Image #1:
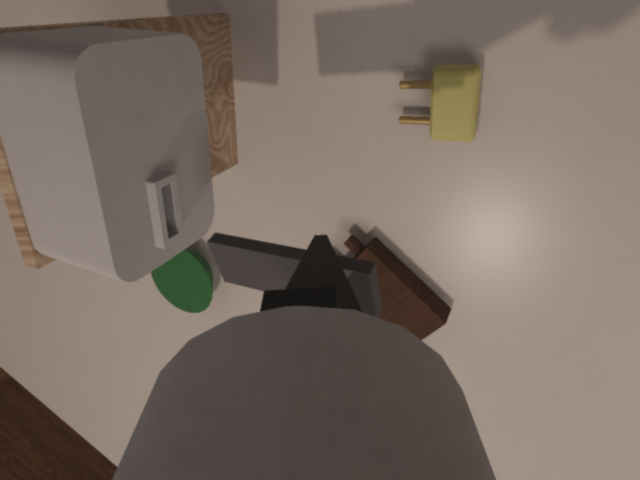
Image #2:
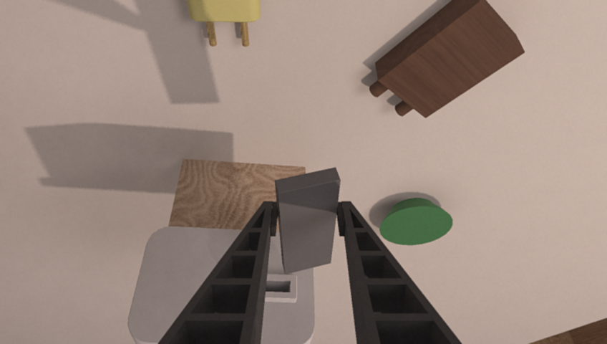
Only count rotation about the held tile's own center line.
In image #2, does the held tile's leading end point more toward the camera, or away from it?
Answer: Away
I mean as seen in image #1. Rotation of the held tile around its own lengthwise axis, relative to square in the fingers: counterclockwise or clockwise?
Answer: Counterclockwise
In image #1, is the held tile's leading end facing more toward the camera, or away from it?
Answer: Away
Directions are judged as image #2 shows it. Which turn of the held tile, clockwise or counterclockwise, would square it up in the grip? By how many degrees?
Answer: Clockwise, 14.7°
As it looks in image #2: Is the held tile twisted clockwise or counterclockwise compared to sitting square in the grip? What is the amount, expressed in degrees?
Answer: Counterclockwise, 14.7°
